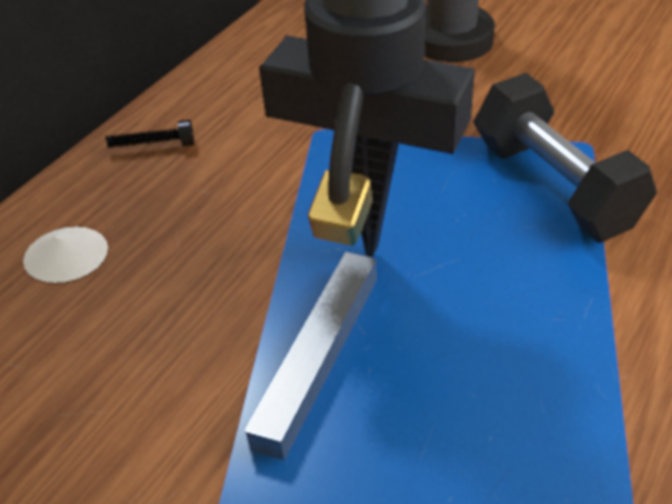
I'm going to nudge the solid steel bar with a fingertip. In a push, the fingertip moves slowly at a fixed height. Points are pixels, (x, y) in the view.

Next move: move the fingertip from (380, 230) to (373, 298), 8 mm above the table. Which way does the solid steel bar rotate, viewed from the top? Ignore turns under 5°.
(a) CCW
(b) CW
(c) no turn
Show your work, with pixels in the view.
In the view, it goes mostly down.
The center of mass is at (317, 347).
The push's line passes right of the center of mass.
Pushing down, right of the center of mass, turns it clockwise.
Answer: b
